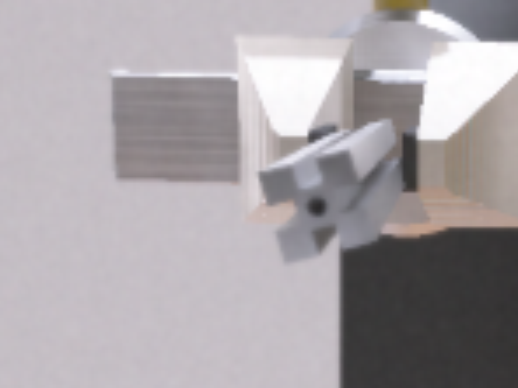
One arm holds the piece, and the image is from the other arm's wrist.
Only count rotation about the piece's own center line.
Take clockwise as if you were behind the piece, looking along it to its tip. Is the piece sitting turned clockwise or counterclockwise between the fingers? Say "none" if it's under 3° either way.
Clockwise
